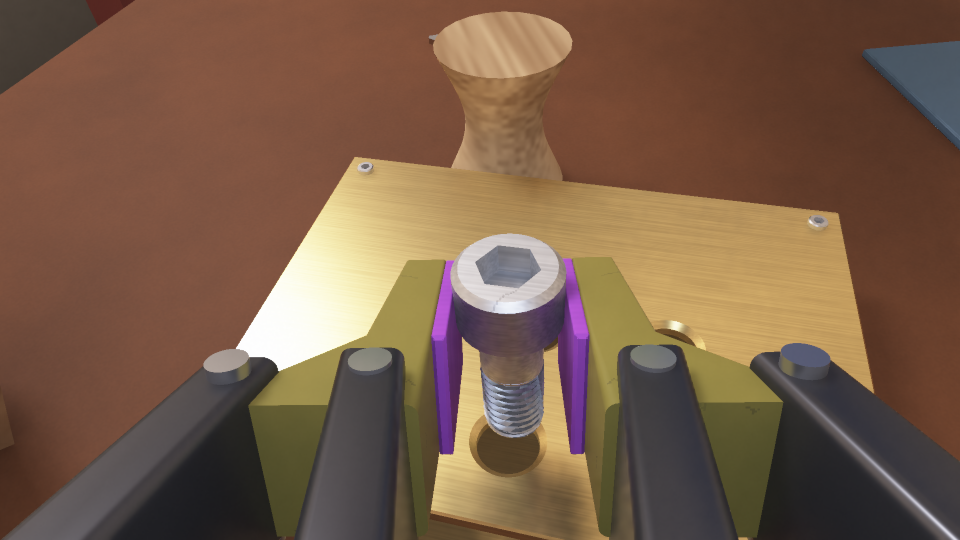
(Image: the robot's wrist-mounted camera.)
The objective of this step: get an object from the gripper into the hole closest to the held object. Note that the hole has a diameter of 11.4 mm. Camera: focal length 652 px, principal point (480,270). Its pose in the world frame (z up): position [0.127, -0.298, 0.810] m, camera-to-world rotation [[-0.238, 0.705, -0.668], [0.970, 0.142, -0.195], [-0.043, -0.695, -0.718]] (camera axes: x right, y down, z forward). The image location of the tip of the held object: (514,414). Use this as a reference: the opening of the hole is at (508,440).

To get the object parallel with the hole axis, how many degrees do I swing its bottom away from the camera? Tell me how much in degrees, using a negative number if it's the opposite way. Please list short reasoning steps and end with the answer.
If it were straight, the object would be seen about 32° from end-on
It's seen about 35° from end-on
Its top leans 35 - 32 = 3° away from the camera, so its bottom points towards the camera
Answer: 3

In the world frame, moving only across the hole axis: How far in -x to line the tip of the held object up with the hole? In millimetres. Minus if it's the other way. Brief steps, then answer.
Move right ≈ -1.1 mm, along [-0.22, 0.98, 0.00]
Move away from the camera ≈ 0.0 mm, along [-0.98, -0.22, 0.00]
x: -1.1 × -0.22 + 0.0 × -0.98 = 0.2 mm
Answer: -0.2

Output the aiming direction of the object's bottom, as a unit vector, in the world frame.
[0.05, 0.03, -1.00]

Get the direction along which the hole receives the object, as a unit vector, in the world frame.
[0.00, 0.00, -1.00]

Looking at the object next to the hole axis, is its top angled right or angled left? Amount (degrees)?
1° left

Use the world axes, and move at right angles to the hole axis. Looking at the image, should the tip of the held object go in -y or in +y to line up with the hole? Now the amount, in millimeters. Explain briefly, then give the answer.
Move right ≈ -1.1 mm, along [-0.22, 0.98, 0.00]
Move away from the camera ≈ 0.0 mm, along [-0.98, -0.22, 0.00]
y: -1.1 × 0.98 + 0.0 × -0.22 = -1.1 mm
Answer: 1.1 mm -y

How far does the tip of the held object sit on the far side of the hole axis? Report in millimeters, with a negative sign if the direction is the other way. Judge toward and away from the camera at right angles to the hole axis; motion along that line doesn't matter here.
0.0
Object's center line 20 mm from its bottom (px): (510,334)
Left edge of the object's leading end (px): (485,414)
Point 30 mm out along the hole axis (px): (505,335)
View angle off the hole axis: 29°
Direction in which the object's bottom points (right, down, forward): [0.06, 0.73, 0.68]
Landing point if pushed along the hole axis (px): (514,440)
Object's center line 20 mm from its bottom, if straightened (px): (513,340)
